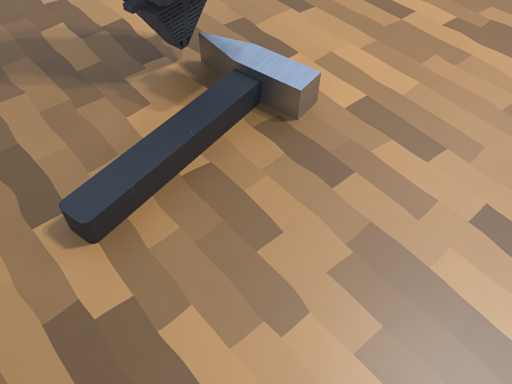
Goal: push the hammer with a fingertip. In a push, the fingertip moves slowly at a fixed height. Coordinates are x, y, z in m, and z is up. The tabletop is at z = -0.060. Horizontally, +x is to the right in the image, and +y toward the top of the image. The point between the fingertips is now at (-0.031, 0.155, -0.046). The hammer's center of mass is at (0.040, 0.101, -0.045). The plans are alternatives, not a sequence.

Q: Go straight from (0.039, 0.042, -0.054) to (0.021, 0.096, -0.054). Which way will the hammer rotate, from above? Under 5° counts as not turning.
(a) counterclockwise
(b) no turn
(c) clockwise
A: c

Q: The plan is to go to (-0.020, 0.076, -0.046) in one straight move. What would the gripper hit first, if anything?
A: Nothing

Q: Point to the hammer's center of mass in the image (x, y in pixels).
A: (255, 81)

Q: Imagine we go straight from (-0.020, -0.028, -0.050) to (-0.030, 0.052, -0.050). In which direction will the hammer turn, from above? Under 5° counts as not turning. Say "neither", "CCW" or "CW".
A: CW

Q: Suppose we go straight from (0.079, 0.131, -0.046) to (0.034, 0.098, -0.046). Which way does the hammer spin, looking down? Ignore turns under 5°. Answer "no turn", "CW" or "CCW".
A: no turn
